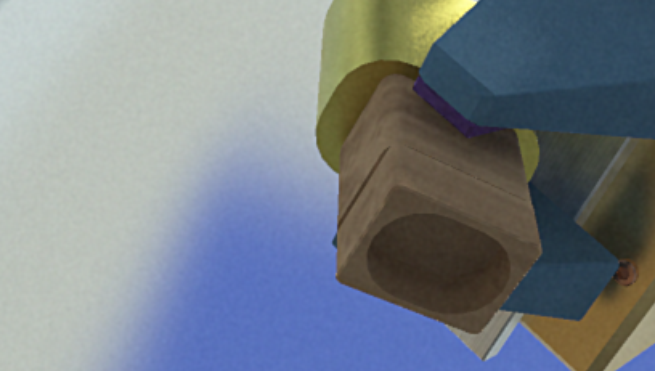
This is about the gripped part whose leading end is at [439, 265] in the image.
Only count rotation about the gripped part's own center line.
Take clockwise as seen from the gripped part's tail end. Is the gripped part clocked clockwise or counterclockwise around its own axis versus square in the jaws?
Counterclockwise
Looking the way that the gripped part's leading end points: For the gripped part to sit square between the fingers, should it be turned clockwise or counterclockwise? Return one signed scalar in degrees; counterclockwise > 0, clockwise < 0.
-4
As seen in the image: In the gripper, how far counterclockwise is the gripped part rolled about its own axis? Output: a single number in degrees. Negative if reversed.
-4
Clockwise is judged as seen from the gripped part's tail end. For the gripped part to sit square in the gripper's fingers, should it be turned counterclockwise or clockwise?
Clockwise
